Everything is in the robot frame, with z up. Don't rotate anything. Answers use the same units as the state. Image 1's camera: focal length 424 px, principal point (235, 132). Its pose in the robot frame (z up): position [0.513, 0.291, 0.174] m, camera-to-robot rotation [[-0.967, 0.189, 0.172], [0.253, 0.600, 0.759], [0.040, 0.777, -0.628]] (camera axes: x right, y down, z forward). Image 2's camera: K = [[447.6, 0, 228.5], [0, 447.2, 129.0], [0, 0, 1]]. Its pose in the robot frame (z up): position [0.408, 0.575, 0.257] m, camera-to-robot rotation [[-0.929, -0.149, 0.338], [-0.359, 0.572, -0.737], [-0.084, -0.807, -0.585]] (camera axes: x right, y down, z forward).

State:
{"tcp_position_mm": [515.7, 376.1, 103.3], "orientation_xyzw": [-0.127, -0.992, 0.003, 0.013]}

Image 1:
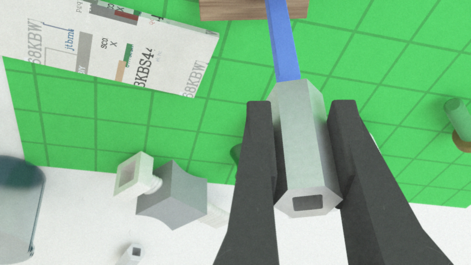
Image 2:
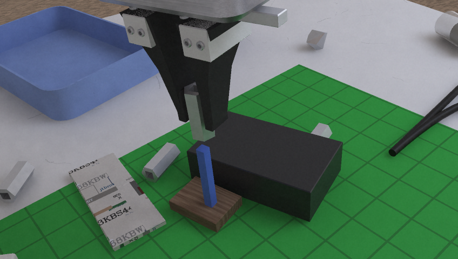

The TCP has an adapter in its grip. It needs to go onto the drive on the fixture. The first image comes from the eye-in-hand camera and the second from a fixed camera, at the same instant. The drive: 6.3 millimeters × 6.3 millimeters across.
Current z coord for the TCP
103.3
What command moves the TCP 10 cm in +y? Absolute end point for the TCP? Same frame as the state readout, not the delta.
[515.7, 476.1, 103.3]
